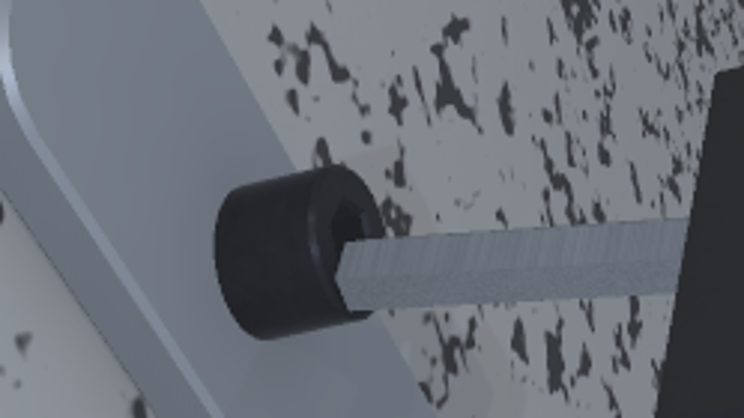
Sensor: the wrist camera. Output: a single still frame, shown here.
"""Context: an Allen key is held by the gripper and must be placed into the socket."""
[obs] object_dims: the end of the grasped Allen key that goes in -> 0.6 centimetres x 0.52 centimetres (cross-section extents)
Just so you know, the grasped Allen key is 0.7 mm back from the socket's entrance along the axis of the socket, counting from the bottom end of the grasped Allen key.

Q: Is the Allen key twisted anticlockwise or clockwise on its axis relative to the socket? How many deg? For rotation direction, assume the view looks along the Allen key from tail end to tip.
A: 23 degrees anticlockwise

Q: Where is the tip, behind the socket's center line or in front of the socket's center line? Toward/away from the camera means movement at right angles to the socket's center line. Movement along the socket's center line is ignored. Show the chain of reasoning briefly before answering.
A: Tip at x=355, y=274, socket at x=353, y=240
Gap along the axis ≈ 0.7 mm
Pushed straight in, it lands at x=347, y=276
Its miss has a component of 12.4 px toward the viewer
Scale that way ≈ 6.05 px/mm
Offset = 12.4 / 6.05 = 2.0 mm
So: In front

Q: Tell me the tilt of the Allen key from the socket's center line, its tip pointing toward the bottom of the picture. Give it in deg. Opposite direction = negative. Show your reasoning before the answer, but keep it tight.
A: Tip at x=355, y=274
20 mm back along its center line: x=587, y=260
If it were straight, that would be at x=598, y=220
The difference has a component of 36.1 px toward the bottom of the picture
At about 13.47 px/mm, that's 36.1 / 13.47 = 2.7 mm
Its tail end leans asin(2.7 / 20) = 8° that way, so its tip points toward the top of the picture
So: -8

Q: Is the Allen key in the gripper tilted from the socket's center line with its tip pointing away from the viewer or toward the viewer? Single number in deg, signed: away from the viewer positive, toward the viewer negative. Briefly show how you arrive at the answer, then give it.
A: If it were straight, the Allen key would be seen about 63° from end-on
It's seen about 55° from end-on
Its tail end leans 63 - 55 = 8° toward the viewer, so its tip points away from the viewer
So: +8
